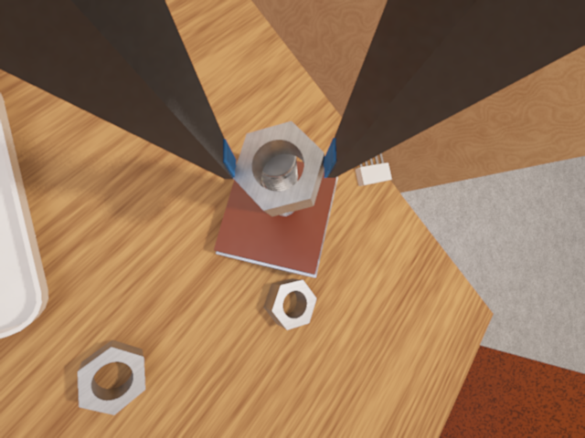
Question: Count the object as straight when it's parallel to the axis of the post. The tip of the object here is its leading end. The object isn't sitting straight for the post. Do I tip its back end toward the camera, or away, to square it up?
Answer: Away
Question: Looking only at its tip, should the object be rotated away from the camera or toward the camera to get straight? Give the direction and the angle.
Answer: Toward the camera, 3.9°
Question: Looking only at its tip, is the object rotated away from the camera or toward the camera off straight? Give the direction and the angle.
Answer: Away from the camera, 3.9°
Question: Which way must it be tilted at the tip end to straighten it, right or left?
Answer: left
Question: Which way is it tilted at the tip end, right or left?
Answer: right
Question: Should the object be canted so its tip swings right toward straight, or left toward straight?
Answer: Left
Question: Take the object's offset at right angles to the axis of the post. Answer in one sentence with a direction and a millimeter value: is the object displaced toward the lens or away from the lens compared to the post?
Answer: It is displaced 13.6 mm toward the lens.
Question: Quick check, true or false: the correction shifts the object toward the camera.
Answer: False
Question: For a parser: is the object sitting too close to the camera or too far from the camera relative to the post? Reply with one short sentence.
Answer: It is too close to the camera.
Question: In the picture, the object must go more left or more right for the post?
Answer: More left
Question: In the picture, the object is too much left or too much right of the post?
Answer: Too much right
